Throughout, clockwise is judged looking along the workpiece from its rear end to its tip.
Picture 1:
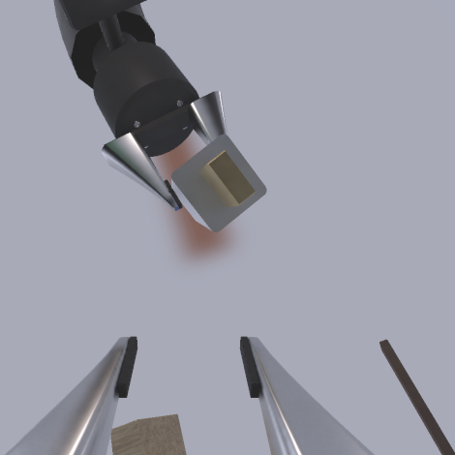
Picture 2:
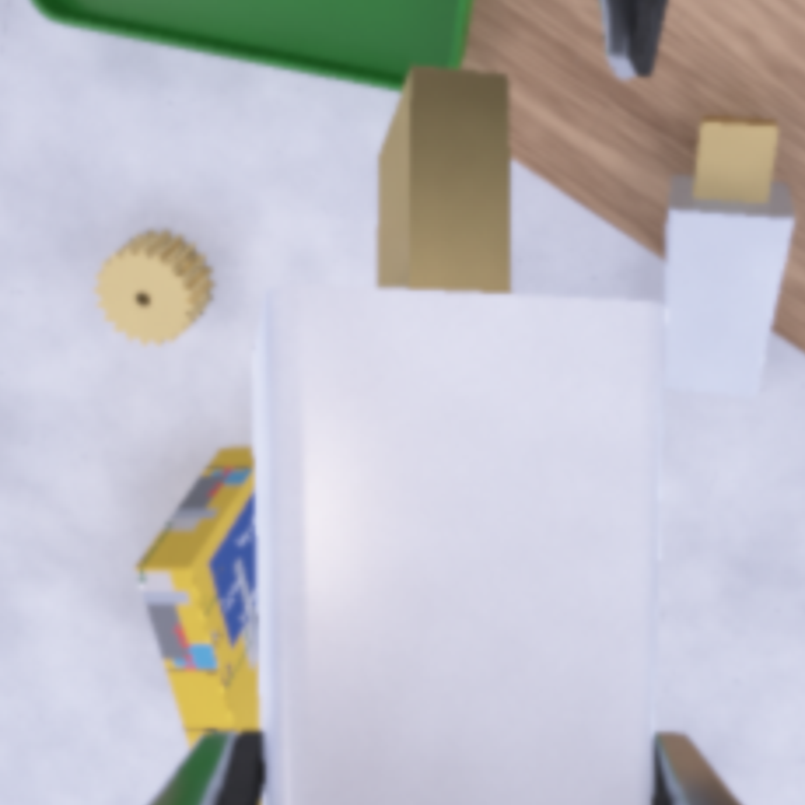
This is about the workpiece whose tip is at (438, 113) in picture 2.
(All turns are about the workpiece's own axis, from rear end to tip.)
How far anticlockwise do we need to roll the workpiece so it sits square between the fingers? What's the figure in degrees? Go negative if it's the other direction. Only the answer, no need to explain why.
+11
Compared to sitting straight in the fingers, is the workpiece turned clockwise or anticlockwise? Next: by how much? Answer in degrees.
clockwise, 11°
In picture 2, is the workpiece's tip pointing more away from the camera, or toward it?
away
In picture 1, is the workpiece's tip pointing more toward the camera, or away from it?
toward
